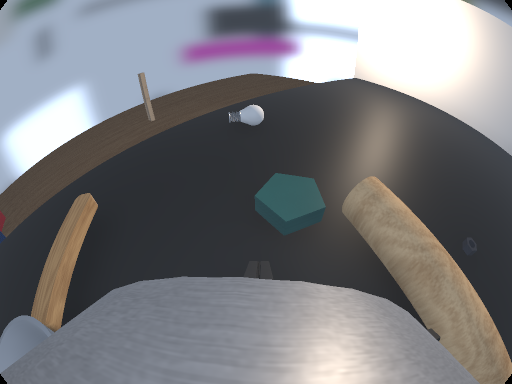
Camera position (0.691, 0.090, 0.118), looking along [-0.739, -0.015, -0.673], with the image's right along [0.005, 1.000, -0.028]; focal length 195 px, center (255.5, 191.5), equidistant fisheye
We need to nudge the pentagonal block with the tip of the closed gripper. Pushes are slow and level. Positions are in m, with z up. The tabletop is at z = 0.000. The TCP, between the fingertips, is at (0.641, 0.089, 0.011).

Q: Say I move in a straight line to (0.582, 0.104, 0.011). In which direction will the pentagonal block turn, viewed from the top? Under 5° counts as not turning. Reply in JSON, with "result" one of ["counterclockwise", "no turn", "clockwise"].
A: {"result": "clockwise"}
